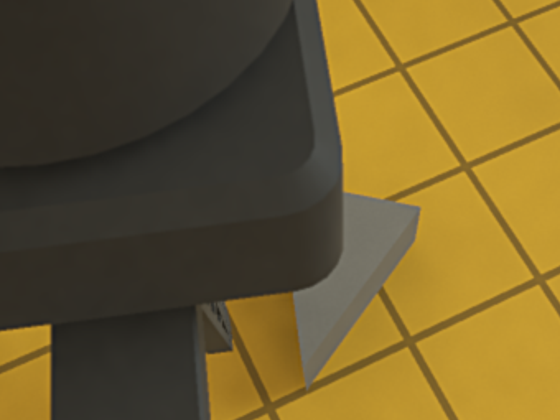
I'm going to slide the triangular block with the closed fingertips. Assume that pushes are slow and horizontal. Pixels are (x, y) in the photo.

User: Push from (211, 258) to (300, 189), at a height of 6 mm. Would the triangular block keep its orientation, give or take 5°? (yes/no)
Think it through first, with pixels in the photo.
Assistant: In the photo, it goes mostly right.
The center of mass is at (335, 263). Projected to the push's height, it's at (335, 268).
The push's line passes above the center of mass.
Pushing right, above the center of mass, turns it clockwise.
Answer: no
